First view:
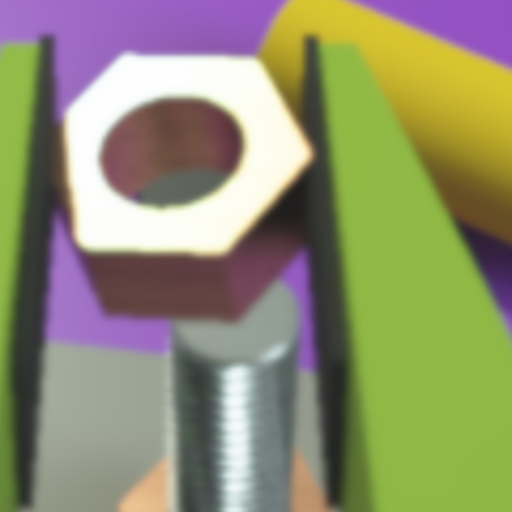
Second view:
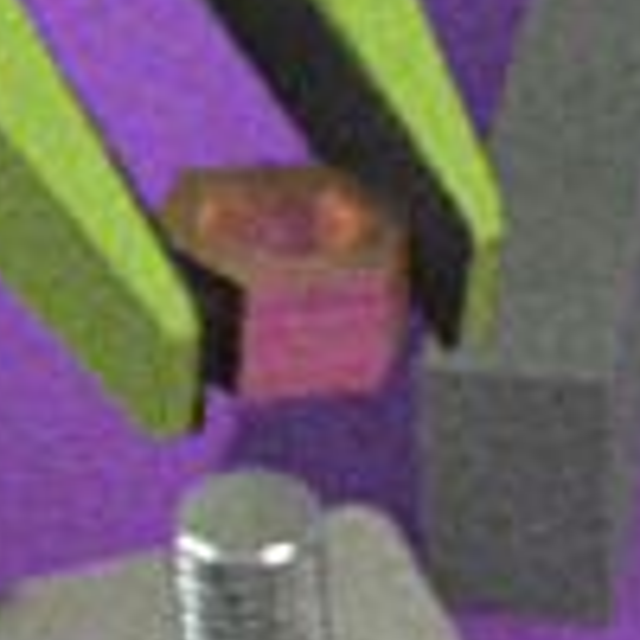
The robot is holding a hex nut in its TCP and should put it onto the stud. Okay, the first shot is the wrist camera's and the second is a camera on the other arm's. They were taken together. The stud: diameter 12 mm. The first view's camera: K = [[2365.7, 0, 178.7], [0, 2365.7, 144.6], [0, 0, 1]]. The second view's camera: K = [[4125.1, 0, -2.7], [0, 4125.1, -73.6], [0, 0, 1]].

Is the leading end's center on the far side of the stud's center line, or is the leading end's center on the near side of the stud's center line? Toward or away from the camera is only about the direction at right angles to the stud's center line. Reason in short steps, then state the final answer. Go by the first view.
The first view: leading end at [189, 228], stud at [235, 312]
The second view: leading end at [272, 335], stud at [247, 512]
Let g be the gap along the axis, d the offset away from the first view's camera, and s the offset to the right in the first view
s ≈ -4.1 mm
In the first view it looks 6.9 mm out along the axis: 0.63 g + 0.78 d + 0.01 s = 6.9
In the second view it looks 13.5 mm out along the axis: 0.79 g - 0.57 d - 0.23 s = 13.5
Solving: g = 14.1 mm, d = -2.5 mm
So: Near side
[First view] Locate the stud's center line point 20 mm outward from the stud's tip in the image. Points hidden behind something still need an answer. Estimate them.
[239, 158]
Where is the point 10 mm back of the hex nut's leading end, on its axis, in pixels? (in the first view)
[171, 152]
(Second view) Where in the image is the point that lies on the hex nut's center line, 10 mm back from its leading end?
[279, 220]
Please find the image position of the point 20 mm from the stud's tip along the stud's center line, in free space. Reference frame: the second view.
[234, 303]
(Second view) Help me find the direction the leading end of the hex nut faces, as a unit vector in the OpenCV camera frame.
[-0.03, 0.92, 0.40]
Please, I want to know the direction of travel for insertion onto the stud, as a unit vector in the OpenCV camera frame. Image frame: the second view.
[0.08, 0.87, 0.49]
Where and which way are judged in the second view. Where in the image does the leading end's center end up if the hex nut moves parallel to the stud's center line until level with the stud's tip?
[281, 480]
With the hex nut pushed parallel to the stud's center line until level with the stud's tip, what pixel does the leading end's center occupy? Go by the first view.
[188, 334]
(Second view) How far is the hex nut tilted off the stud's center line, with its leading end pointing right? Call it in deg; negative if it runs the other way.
-6
